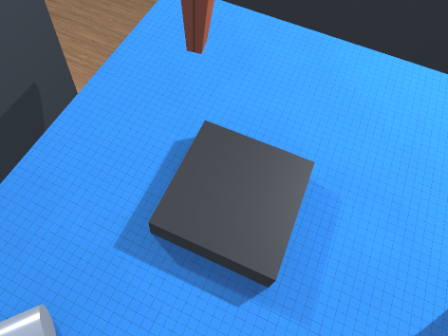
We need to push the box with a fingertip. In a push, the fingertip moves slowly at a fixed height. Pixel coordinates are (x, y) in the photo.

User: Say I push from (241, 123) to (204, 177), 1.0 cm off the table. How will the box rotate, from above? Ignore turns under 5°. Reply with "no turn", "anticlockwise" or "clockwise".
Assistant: anticlockwise
